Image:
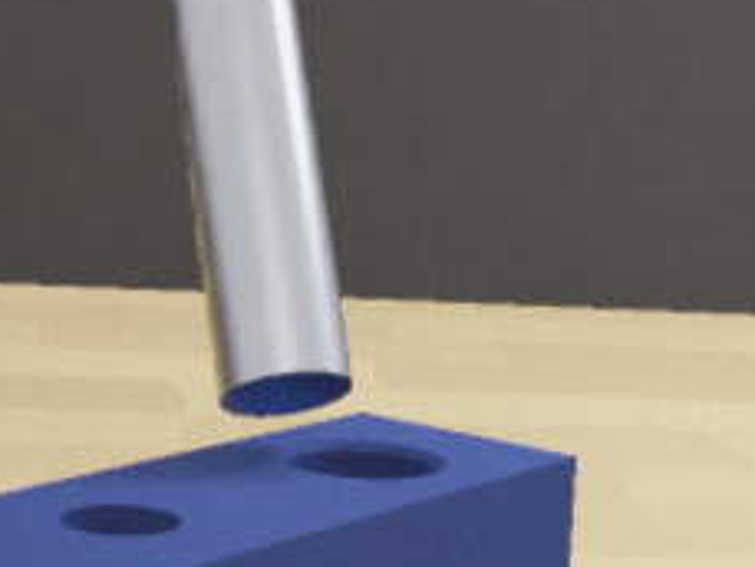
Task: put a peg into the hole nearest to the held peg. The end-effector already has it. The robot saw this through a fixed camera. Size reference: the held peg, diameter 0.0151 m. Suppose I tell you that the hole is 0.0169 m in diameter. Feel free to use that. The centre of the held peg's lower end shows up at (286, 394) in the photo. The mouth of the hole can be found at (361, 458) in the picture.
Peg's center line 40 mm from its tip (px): (241, 72)
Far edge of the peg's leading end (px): (293, 414)
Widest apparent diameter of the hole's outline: 152 px
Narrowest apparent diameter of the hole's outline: 34 px
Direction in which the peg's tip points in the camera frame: [0.15, 0.87, -0.46]
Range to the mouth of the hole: 26.3 cm
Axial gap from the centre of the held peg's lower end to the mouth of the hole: 7 mm
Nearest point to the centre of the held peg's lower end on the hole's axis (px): (365, 397)
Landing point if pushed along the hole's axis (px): (282, 456)
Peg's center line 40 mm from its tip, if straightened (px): (307, 32)
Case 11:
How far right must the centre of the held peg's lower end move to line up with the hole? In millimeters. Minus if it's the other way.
9
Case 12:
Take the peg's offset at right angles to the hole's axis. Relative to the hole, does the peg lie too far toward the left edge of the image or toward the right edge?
It lies too far toward the left edge.
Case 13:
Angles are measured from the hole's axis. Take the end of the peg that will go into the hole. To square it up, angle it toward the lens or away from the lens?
Away from the lens
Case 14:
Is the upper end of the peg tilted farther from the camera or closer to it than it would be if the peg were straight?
farther
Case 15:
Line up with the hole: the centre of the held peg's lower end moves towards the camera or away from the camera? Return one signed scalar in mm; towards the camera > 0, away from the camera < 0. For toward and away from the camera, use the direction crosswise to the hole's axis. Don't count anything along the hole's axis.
-1
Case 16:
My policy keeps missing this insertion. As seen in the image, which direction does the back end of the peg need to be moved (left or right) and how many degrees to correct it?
Right, 11 degrees
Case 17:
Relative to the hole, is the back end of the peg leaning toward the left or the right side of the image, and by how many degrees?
Toward the left side, 11 degrees
